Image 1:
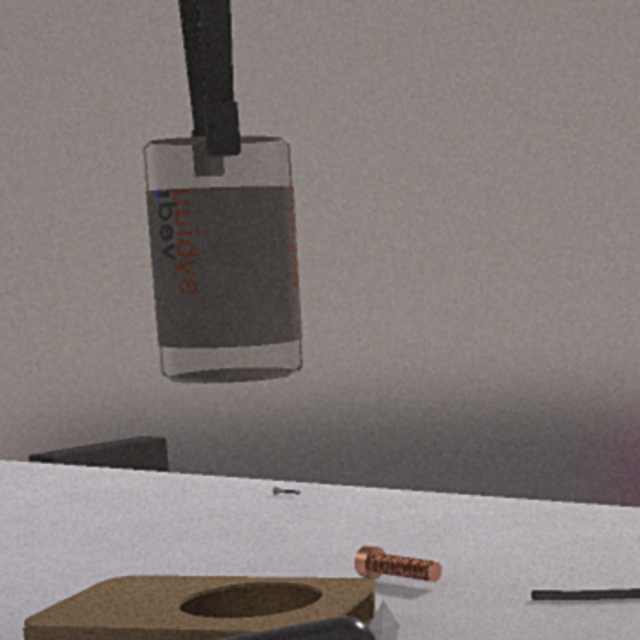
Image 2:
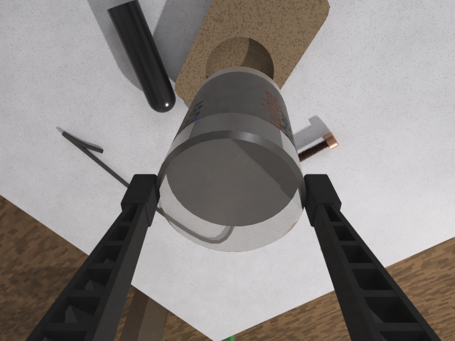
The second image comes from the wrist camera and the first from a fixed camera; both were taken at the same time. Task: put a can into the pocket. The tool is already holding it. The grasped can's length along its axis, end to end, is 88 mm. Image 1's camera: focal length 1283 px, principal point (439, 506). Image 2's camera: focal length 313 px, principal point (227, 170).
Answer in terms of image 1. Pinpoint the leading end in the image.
(233, 375)

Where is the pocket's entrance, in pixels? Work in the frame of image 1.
(250, 599)

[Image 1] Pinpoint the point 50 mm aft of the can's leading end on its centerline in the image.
(224, 244)

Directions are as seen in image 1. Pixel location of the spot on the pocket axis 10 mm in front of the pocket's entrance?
(248, 574)

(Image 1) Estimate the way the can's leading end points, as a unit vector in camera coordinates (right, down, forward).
[0.03, 0.98, 0.22]

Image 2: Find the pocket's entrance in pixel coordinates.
(239, 73)

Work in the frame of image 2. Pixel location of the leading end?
(238, 112)

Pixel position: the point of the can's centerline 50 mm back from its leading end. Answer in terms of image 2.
(234, 152)

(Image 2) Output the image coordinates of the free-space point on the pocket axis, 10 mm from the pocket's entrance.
(239, 76)

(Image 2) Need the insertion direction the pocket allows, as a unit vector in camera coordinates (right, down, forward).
[0.03, -0.53, 0.85]

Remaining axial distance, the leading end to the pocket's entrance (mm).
90.2 mm

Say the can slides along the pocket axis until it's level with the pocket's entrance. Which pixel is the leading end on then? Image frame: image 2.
(238, 73)

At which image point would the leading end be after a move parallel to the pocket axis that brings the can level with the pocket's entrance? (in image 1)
(250, 599)

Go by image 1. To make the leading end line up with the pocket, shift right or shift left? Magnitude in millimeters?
right, 0.2 mm

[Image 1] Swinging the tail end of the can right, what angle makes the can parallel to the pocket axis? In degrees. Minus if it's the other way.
0

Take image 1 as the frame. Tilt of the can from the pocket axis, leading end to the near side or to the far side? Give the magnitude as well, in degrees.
far side, 2°

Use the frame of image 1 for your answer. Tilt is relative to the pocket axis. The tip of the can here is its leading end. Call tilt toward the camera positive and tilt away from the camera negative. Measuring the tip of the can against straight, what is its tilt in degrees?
-2°
